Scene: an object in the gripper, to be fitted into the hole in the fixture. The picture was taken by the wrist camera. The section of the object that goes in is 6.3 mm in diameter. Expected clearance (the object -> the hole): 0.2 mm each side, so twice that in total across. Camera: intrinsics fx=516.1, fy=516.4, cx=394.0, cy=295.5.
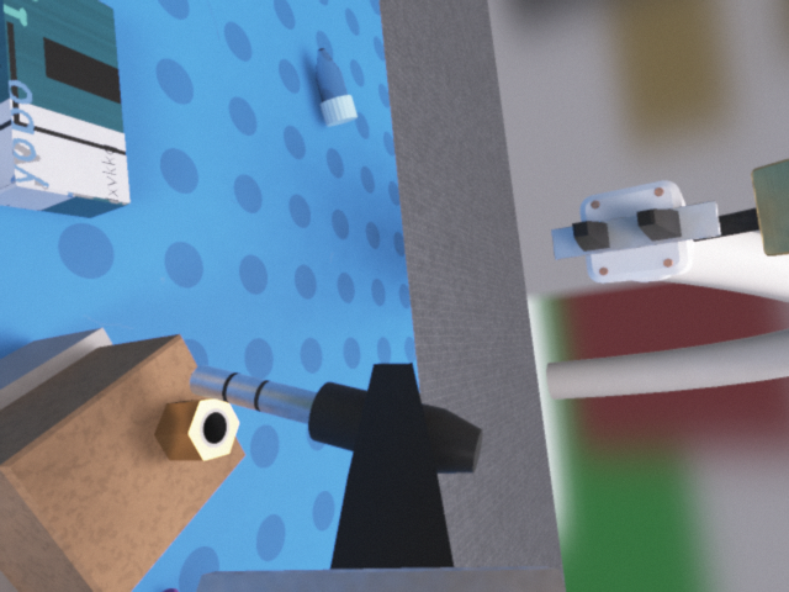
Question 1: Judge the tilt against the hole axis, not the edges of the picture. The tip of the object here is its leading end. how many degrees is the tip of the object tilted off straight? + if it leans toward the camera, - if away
+11°
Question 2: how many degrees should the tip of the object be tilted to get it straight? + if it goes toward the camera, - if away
-11°
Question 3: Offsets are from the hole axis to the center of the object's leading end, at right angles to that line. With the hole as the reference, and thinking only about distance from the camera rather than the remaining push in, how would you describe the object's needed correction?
Further from the camera
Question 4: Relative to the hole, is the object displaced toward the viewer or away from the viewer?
Toward the viewer
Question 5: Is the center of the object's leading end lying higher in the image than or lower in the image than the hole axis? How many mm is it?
10.7 mm higher
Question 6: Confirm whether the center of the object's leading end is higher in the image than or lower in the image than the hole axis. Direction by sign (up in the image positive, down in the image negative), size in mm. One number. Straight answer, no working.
+10.7
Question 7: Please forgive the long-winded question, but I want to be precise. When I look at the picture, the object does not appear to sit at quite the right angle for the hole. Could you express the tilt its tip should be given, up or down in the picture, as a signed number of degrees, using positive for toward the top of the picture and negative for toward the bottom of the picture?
-16°
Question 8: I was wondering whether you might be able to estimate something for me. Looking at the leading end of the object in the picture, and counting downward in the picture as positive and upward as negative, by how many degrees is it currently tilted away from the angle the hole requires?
-16°
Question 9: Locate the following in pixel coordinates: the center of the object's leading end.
[196, 378]
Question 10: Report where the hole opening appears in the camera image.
[215, 427]
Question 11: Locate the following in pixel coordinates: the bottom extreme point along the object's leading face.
[194, 388]
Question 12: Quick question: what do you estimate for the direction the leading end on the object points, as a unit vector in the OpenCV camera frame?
[-0.94, -0.16, 0.32]
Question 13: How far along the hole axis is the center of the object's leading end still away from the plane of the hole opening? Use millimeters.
0.9 mm
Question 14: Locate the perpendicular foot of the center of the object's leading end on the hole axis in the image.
[218, 427]
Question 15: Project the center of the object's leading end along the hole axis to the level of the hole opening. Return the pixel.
[193, 378]
